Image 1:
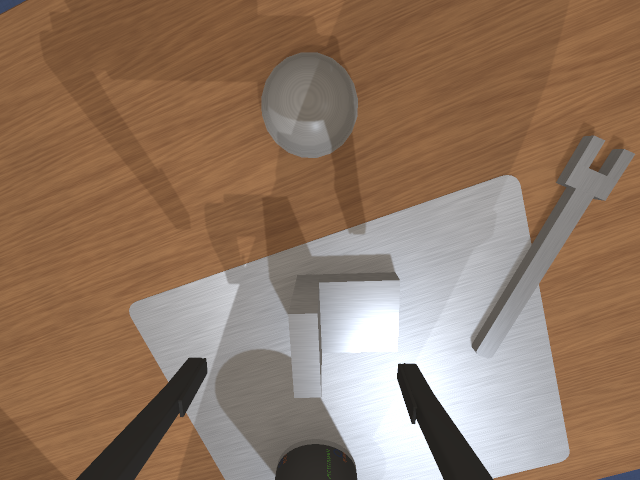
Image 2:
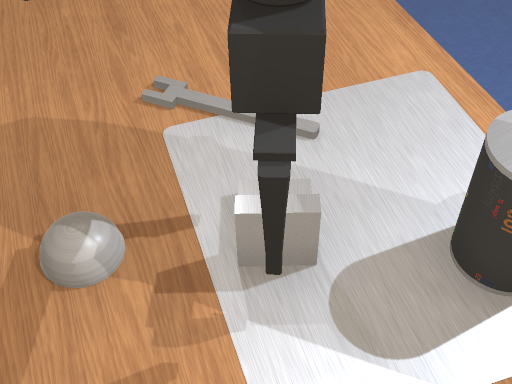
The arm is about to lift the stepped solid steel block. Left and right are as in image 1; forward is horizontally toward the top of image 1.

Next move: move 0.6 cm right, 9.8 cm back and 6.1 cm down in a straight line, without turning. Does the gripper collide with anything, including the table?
No.
